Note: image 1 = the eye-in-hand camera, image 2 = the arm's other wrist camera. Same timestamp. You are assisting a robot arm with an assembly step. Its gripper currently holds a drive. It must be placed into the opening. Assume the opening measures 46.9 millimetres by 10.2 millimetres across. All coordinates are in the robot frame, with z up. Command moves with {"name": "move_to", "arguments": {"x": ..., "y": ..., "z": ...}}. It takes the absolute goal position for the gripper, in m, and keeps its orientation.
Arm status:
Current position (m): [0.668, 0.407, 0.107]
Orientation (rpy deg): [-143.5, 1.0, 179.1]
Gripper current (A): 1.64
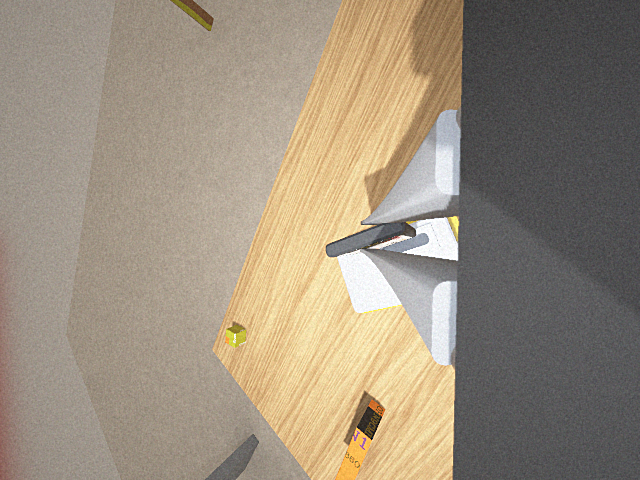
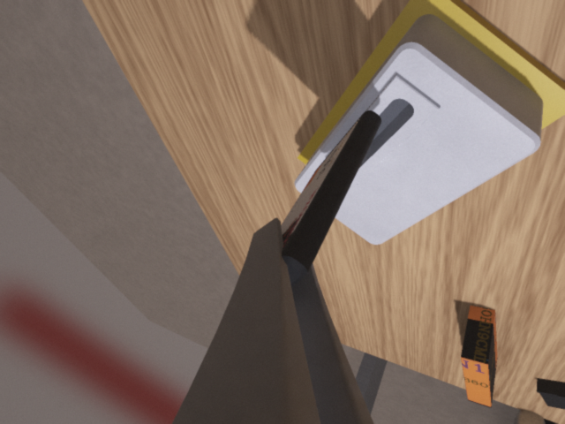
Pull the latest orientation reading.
[-143.5, 1.0, 179.1]

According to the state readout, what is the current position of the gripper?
[0.668, 0.407, 0.107]
